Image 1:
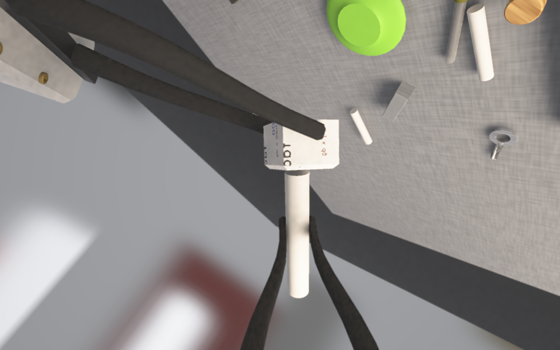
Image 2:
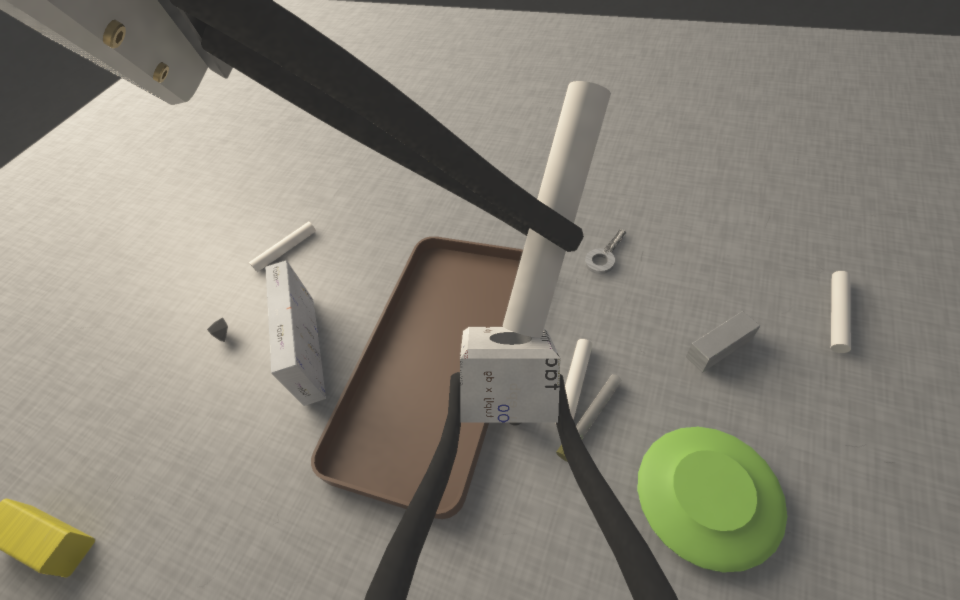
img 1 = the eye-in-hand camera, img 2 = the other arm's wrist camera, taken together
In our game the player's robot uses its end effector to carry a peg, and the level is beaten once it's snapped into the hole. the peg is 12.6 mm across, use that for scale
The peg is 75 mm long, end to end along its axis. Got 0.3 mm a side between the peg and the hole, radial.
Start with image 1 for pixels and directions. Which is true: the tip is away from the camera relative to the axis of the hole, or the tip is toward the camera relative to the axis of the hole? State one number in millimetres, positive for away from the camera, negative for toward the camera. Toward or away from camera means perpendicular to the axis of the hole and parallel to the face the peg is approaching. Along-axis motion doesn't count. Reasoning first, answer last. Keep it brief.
Image 1: tip at (296, 171), hole at (297, 168)
Image 2: tip at (522, 331), hole at (510, 338)
Let g be the gap along the axis, d the offset away from image 1's camera, and s the offset to the right in image 1
s ≈ -0.1 mm
In image 1 it looks 1.7 mm out along the axis: 1.0 g - 0.04 d = 1.7
In image 2 it looks 3.6 mm across the axis (right is positive): 0.89 d - 0.45 s = 3.6
Solving: g = 1.9 mm, d = 4.0 mm
Answer: 4.0
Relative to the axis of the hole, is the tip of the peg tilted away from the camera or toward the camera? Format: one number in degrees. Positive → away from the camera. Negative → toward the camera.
-16
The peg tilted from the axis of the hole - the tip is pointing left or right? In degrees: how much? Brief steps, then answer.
Tip at (296, 171)
50 mm back along its center line: (297, 255)
If it were straight, that would be at (299, 267)
The difference has a component of 1.3 px left
At about 1.84 px/mm, that's 1.3 / 1.84 = 0.7 mm
Its back end leans asin(0.7 / 50) = 1° that way, so its tip points right
Answer: Right, 1 deg
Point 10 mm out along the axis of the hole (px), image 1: (297, 188)
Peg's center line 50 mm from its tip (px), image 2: (566, 172)
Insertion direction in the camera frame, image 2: [0.00, 0.97, 0.23]
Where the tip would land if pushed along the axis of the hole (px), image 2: (521, 336)
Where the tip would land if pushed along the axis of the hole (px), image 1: (296, 168)
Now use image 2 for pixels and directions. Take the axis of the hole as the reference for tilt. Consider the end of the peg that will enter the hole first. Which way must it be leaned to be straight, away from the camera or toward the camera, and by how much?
Away from the camera, 7°
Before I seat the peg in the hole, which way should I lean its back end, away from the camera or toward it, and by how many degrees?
Toward the camera, by 7 degrees.
